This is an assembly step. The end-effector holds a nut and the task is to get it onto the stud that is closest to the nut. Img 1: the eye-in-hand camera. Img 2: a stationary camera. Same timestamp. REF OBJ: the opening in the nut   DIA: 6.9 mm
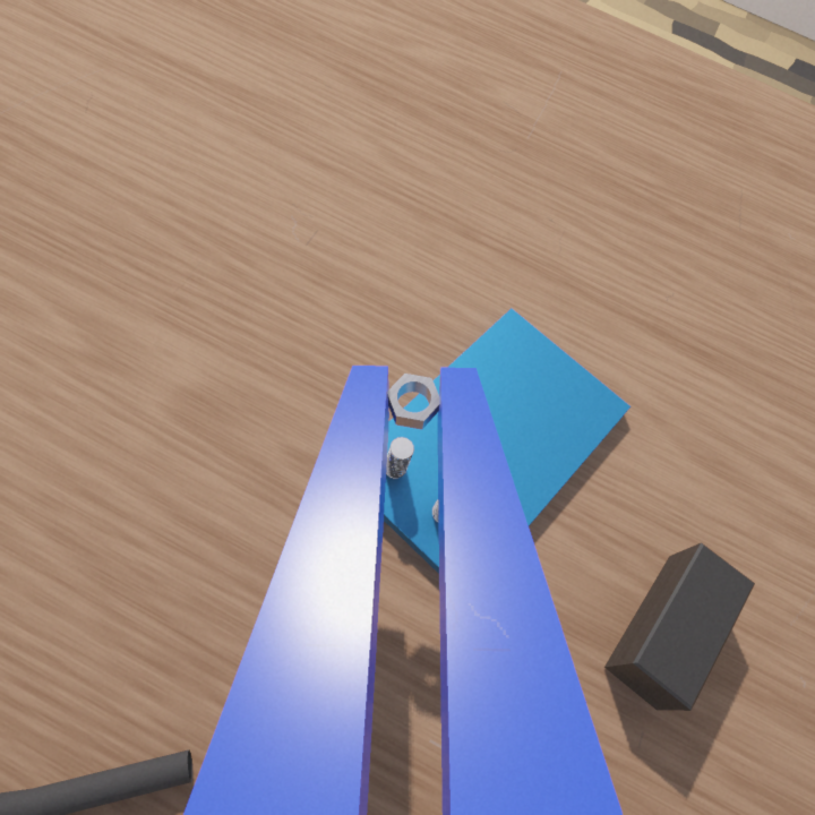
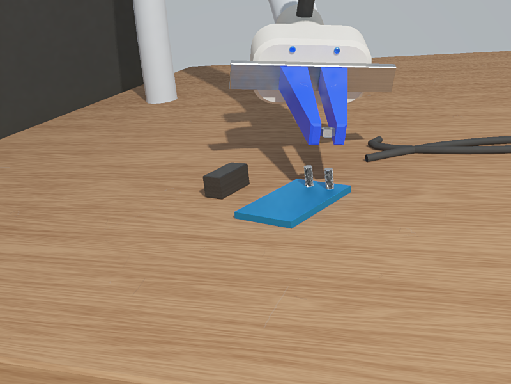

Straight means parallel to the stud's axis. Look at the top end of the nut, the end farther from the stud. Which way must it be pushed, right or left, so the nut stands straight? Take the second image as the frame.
Left
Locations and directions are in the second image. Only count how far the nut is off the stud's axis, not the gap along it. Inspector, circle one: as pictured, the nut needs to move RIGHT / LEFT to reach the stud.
Left
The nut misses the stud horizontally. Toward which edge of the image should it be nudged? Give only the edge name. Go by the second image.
left
